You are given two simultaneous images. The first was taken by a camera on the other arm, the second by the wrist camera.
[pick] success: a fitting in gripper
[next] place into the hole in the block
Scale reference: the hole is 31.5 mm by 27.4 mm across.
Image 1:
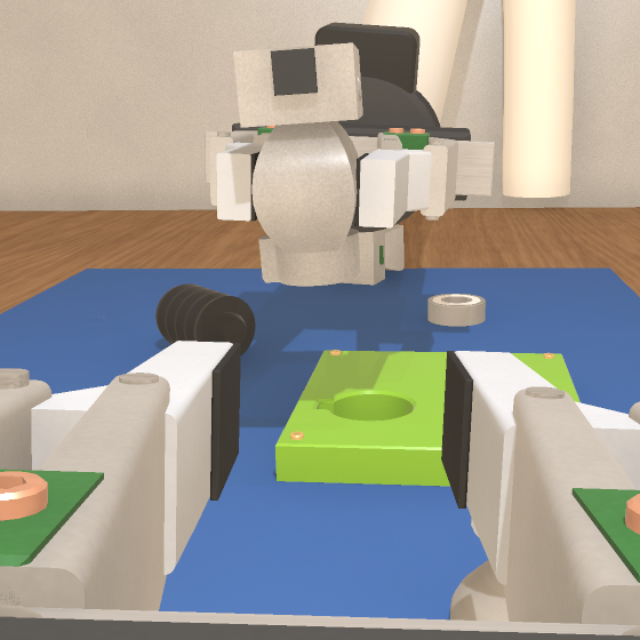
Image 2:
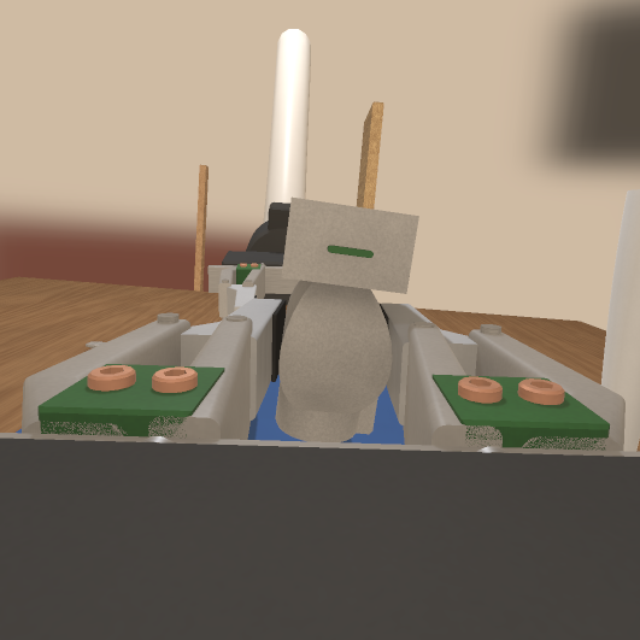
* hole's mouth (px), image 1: (371, 404)
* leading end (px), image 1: (319, 277)
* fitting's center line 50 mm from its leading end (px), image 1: (305, 110)
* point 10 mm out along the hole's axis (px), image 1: (371, 375)
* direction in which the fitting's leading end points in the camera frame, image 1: [0.07, 0.97, 0.25]
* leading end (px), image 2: (316, 424)
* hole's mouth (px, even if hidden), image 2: (256, 565)
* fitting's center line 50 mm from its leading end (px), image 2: (339, 265)
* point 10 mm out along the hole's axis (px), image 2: (258, 535)
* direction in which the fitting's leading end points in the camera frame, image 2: [-0.14, 0.98, 0.13]
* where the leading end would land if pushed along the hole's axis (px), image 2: (305, 552)
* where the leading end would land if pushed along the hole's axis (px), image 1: (323, 411)

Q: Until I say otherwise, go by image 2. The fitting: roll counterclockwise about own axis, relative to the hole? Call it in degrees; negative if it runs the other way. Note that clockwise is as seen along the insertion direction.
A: 4.1

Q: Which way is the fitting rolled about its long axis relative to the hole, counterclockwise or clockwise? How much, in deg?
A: counterclockwise, 4.1°

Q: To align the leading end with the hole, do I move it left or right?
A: left

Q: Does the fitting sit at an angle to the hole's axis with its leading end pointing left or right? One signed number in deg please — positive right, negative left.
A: -3.1

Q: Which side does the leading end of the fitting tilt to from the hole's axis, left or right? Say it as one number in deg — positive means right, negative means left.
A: -3.1

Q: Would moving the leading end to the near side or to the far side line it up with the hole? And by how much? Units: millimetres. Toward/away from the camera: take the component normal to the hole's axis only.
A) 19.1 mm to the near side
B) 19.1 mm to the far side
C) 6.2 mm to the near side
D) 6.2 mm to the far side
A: C

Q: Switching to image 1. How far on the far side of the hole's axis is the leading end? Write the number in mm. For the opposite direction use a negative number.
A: -5.1
